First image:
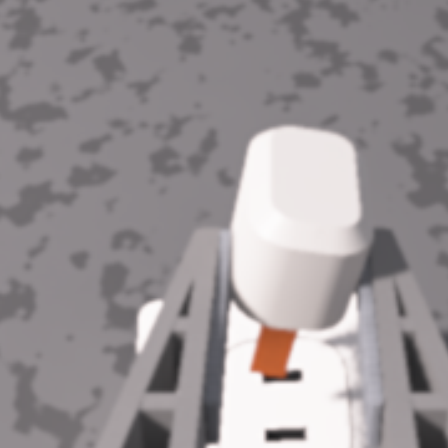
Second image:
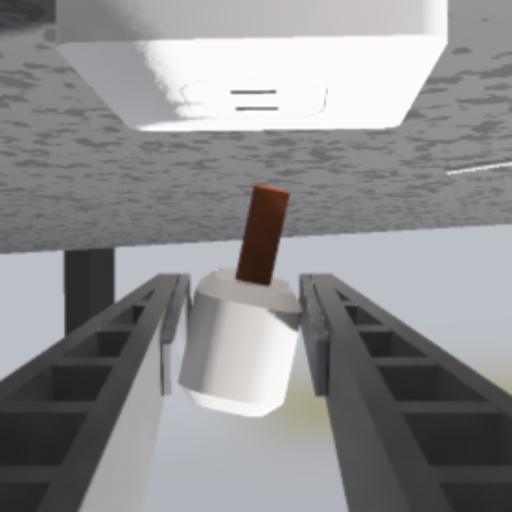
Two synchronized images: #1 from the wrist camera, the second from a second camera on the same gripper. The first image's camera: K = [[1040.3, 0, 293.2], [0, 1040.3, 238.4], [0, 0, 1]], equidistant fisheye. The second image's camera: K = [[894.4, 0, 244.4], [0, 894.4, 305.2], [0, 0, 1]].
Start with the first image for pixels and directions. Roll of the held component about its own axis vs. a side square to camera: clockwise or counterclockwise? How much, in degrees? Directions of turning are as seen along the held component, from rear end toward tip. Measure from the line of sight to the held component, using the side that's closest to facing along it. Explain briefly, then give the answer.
Across its tip, its midline runs from (248, 343) to (284, 348)
Square to the camera, that would run from (249, 341) to (283, 350)
So it's rolled about 11° counterclockwise
Answer: 11° counterclockwise
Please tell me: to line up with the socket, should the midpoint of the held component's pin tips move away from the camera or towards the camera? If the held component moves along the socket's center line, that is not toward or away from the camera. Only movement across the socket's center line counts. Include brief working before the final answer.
The first image: tip at (266, 345), socket at (283, 404)
The second image: tip at (271, 187), socket at (255, 100)
Let g be the gap along the axis, d the offset away from the first image's camera, and s the offset to the right in the first image
s ≈ -2.8 mm
In the first image it looks 10.4 mm out along the axis: 0.52 g + 0.85 d + 0.01 s = 10.4
In the second image it looks 15.0 mm out along the axis: 0.97 g + 0.22 d + 0.01 s = 15.0
Solving: g = 14.8 mm, d = 3.2 mm
Answer: Towards
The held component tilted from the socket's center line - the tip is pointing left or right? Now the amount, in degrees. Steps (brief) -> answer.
Tip at (266, 345)
30 mm back along its center line: (301, 218)
If it were straight, that would be at (262, 233)
The difference has a component of 40.3 px right
At about 6.47 px/mm, that's 40.3 / 6.47 = 6.2 mm
Its rear end leans asin(6.2 / 30) = 12° that way, so its tip points left
Answer: 12° left
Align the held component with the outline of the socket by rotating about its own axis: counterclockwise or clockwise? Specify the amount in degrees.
3° counterclockwise
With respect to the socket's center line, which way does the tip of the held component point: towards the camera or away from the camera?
Towards
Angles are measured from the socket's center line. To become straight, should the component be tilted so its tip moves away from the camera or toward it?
It should be tilted so its tip moves away from the camera.
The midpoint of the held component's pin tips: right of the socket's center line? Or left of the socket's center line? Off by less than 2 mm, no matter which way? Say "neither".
Left
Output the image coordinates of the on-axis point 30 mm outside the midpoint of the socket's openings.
(282, 308)
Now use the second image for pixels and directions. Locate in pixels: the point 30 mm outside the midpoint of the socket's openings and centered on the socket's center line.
(255, 272)
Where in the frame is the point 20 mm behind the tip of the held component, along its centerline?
(249, 296)
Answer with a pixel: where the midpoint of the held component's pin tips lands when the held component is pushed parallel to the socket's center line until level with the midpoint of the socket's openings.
(271, 105)
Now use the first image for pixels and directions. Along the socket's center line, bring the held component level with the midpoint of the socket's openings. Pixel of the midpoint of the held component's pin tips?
(268, 390)
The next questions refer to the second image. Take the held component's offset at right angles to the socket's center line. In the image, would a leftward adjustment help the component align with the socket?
Yes
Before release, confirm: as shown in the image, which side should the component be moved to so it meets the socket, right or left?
Left
